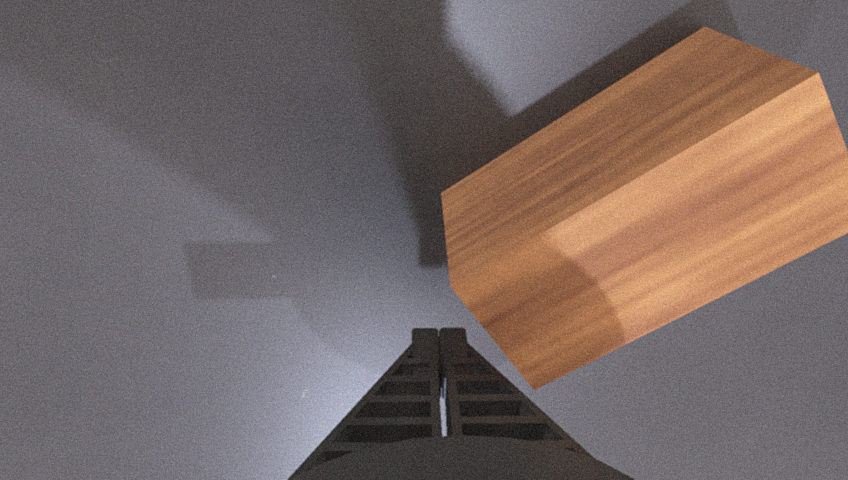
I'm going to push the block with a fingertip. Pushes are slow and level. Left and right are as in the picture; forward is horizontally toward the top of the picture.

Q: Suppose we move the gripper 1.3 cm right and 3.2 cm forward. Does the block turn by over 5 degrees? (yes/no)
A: yes

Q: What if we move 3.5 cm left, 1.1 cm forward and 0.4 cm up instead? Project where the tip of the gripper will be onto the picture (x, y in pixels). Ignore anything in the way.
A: [295, 315]

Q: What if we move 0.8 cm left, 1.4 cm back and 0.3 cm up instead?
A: [408, 387]
